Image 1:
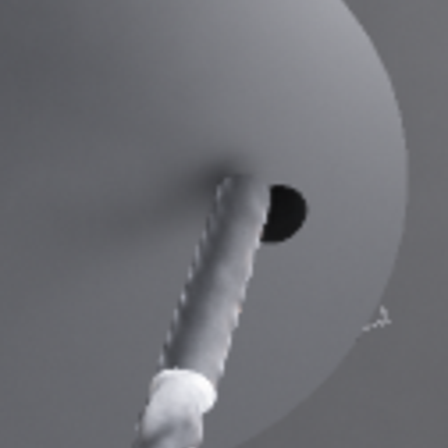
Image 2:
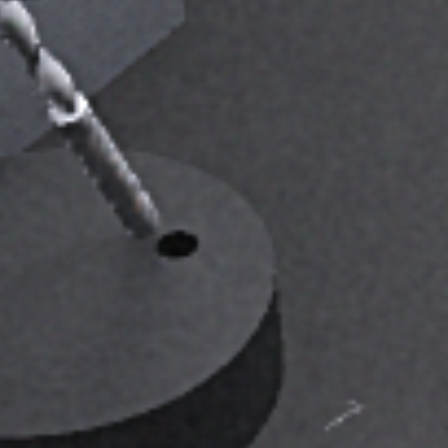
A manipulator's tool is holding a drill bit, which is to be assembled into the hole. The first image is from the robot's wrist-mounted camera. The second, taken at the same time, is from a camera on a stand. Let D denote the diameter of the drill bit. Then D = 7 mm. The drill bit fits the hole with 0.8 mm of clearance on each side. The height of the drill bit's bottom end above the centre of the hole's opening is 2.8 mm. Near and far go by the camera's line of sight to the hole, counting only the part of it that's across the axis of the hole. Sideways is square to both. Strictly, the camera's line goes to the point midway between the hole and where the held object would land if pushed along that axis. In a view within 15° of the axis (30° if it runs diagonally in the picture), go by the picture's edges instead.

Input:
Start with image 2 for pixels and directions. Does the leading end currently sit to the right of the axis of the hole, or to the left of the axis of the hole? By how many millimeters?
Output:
6 mm left
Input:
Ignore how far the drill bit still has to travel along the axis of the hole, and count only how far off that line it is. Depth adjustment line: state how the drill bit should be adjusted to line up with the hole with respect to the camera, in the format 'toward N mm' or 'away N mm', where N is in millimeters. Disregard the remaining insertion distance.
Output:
toward 4 mm
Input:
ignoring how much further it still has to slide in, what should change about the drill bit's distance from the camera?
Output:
make it closer
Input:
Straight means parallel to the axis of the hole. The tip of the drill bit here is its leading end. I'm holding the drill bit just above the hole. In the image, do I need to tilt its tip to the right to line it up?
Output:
No
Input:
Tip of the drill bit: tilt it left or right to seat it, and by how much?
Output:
Left by 16°
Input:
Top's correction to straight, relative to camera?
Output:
14° away from the camera.
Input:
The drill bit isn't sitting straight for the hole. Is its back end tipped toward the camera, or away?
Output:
Toward
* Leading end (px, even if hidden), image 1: (244,193)
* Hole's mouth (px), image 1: (275,214)
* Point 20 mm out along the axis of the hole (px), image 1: (307,279)
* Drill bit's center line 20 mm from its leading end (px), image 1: (216,284)
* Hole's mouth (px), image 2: (176,244)
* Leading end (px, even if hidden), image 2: (145,226)
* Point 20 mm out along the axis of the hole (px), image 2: (166,163)
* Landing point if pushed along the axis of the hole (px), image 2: (147,237)
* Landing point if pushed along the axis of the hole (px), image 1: (241,186)
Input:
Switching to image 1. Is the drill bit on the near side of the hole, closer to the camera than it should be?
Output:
Yes
